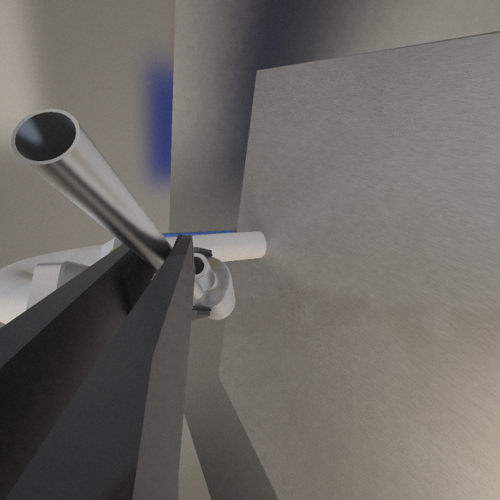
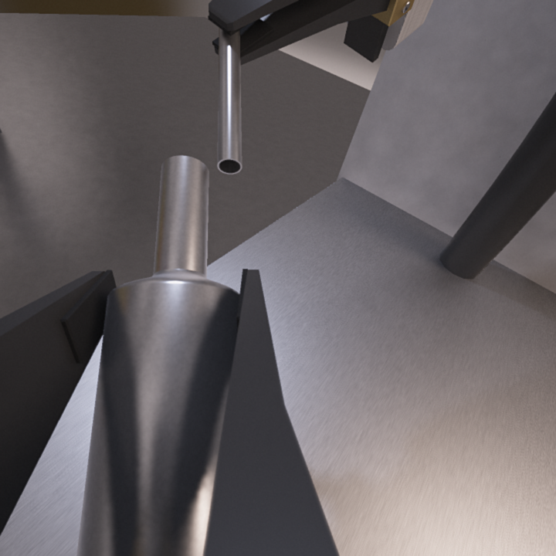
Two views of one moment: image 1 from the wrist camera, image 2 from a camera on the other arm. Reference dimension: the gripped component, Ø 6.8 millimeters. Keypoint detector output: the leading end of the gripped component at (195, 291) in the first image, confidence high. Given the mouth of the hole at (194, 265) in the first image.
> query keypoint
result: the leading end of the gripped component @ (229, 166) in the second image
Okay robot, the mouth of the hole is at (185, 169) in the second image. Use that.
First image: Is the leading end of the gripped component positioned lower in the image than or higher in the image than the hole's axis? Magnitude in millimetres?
lower, 11.8 mm
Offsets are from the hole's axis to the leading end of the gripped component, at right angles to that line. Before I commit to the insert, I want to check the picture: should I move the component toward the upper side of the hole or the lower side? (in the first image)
Move it toward the upper side in the picture.
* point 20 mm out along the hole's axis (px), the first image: (186, 252)
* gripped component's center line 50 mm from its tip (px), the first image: (166, 261)
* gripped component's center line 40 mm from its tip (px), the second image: (229, 60)
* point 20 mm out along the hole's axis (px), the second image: (188, 111)
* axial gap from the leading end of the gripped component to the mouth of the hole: 1.5 mm
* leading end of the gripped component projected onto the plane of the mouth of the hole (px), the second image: (229, 171)
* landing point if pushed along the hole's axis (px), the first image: (195, 292)
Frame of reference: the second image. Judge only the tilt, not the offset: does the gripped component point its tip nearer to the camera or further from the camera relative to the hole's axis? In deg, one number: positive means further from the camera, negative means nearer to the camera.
0
